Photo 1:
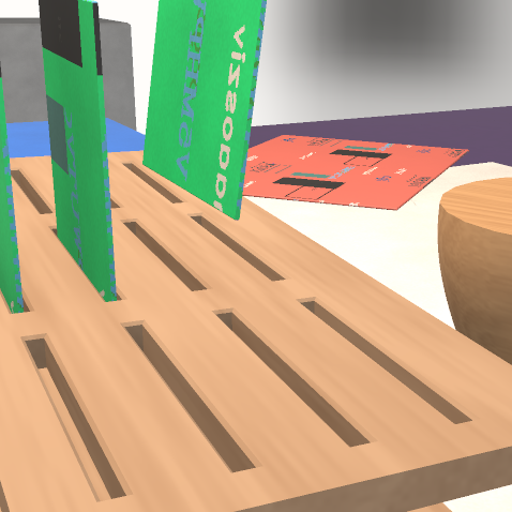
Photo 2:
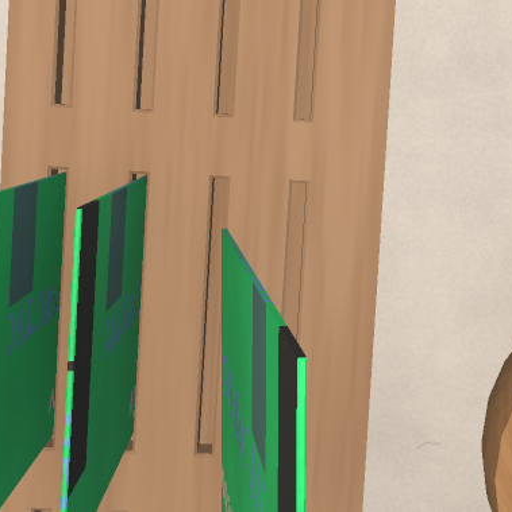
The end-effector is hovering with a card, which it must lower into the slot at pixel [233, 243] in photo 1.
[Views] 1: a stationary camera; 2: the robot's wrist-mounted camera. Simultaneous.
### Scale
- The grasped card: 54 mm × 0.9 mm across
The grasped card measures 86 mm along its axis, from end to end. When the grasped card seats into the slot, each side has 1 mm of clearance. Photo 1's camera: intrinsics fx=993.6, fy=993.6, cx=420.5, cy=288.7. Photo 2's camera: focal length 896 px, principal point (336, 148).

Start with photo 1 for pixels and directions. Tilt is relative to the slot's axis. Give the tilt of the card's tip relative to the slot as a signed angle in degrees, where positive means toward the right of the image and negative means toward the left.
-8°

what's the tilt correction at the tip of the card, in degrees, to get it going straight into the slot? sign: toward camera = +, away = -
-3°

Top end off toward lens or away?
away

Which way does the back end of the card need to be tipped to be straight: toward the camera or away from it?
The back end needs to be tipped toward the camera.

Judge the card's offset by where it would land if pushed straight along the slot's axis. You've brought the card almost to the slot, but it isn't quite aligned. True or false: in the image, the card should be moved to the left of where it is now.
False

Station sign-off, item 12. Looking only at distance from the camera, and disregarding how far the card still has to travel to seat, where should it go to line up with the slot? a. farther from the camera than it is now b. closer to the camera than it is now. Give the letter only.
a
